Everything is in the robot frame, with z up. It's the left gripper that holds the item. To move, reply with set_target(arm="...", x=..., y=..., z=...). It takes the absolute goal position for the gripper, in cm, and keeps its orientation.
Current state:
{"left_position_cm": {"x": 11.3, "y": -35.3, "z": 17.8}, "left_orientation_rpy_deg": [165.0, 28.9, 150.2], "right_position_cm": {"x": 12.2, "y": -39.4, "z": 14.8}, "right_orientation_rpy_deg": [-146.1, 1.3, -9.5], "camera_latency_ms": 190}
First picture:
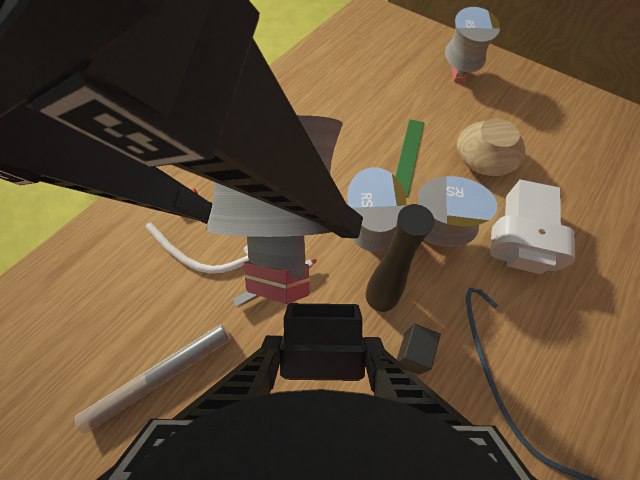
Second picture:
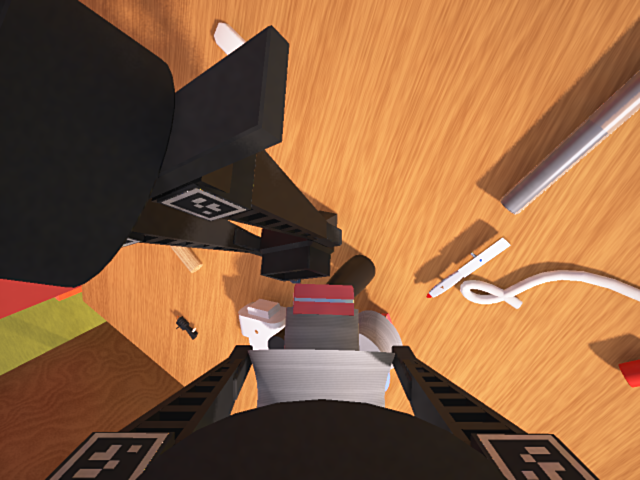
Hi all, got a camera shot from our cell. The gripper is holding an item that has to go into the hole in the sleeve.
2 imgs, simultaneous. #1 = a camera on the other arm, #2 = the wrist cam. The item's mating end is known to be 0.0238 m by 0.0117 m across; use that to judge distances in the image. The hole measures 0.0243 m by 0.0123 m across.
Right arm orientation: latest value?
[-146.1, 1.3, -9.5]
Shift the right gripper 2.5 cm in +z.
set_target(arm="right", x=12.2, y=-39.4, z=17.3)
